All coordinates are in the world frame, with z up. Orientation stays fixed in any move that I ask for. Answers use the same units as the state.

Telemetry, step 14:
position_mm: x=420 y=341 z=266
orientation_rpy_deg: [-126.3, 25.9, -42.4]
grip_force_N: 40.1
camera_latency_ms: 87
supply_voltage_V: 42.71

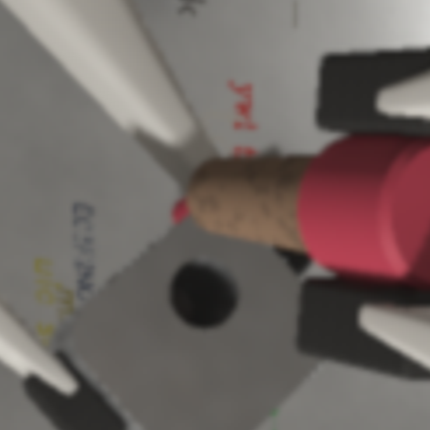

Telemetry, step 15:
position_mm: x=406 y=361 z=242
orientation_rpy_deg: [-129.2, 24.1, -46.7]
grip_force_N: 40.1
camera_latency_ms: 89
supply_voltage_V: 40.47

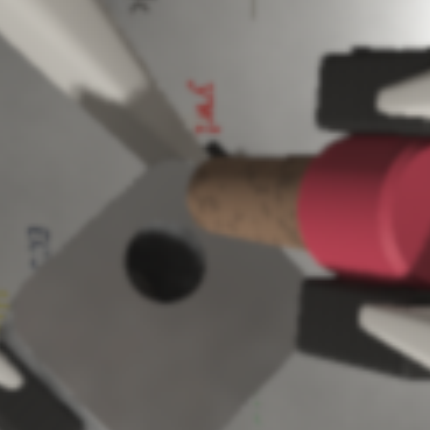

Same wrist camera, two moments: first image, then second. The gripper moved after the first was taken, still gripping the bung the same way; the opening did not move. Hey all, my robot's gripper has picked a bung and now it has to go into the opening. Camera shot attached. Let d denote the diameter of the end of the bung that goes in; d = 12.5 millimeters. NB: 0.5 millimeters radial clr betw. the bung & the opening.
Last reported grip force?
40.1 N
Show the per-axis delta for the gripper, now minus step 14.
x=-14 y=20 z=-24
